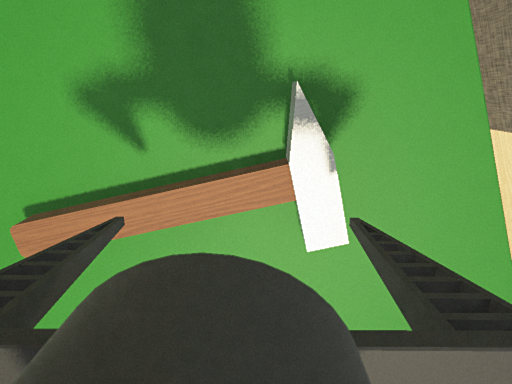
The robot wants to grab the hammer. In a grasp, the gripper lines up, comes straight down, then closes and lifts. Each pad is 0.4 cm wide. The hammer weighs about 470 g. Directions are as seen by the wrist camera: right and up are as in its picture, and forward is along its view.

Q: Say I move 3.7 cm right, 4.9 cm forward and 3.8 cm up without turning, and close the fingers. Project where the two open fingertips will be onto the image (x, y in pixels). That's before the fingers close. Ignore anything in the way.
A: (214, 152) and (387, 153)

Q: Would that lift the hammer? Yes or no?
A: Yes
